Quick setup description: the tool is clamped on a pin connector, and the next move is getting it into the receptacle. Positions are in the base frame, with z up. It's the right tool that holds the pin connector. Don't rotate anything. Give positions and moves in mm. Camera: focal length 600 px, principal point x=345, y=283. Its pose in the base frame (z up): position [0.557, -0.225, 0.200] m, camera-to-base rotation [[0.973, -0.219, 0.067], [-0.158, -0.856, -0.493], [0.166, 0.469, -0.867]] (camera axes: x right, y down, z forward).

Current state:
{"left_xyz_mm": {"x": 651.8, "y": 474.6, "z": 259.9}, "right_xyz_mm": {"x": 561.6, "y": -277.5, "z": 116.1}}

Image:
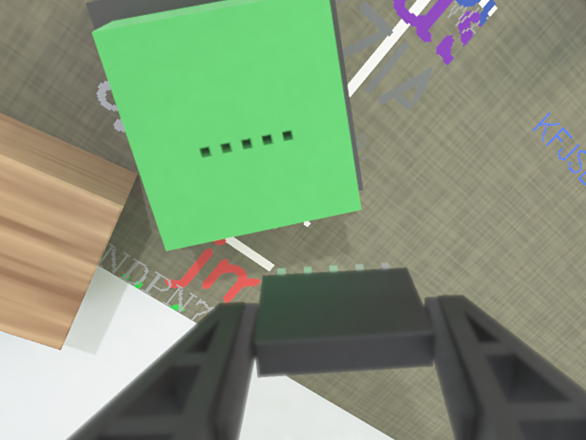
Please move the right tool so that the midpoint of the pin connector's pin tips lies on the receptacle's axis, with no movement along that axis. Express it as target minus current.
{"x": -12.5, "y": 16.3, "z": 0.0}
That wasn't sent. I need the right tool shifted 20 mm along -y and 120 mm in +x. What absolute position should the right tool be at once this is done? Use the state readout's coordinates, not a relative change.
{"x": 681.6, "y": -297.5, "z": 116.1}
